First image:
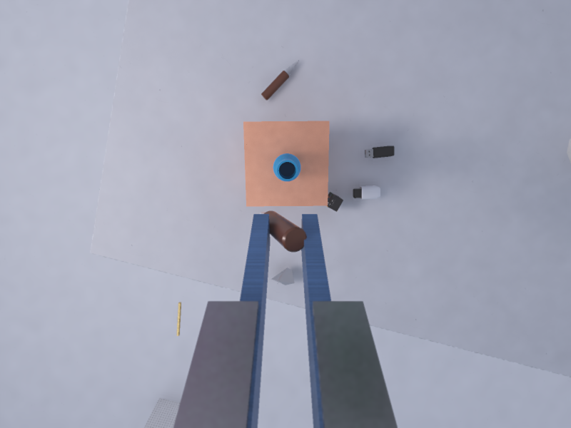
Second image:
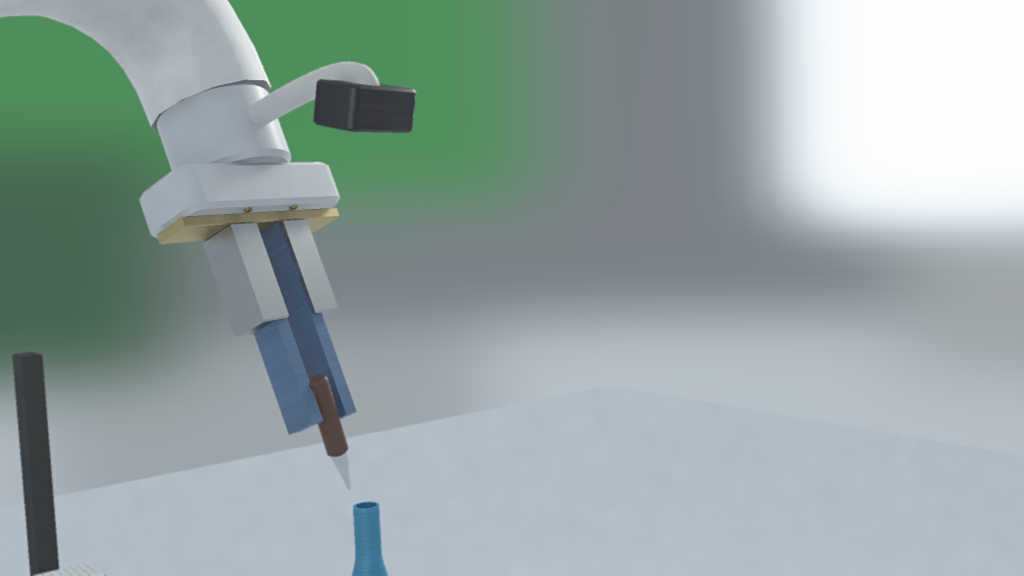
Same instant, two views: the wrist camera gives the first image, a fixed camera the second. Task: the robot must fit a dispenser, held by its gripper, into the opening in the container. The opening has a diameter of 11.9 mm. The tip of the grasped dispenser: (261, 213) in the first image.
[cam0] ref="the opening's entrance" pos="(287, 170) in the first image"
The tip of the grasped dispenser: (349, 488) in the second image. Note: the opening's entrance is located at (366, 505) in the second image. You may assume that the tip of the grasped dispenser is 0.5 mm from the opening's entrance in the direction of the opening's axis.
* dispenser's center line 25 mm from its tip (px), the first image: (270, 220)
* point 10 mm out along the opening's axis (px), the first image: (287, 171)
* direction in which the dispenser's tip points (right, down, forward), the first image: [-0.31, -0.19, 0.93]
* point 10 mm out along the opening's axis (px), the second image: (365, 487)
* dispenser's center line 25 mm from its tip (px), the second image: (337, 451)
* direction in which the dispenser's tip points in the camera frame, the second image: [0.21, 0.91, 0.35]
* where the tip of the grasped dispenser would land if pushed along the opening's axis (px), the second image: (349, 489)
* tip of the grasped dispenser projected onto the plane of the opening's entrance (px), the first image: (261, 213)

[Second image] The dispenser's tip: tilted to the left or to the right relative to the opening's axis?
right

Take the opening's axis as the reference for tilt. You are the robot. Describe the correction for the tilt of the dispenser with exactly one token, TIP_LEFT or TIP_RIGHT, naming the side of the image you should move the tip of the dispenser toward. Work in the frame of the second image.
TIP_LEFT

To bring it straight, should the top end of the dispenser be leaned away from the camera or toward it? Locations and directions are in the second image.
Lean it 13.4 degrees away from the camera.

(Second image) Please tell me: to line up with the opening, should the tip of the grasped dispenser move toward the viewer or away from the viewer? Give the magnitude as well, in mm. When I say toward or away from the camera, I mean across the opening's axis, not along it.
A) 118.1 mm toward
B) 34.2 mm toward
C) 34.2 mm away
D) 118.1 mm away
B

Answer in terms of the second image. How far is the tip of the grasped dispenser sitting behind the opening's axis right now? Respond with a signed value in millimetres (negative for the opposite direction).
34.2

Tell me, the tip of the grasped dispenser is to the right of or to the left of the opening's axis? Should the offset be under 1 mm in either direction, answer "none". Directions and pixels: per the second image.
left

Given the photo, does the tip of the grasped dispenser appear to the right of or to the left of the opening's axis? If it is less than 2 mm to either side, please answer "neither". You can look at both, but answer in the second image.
left
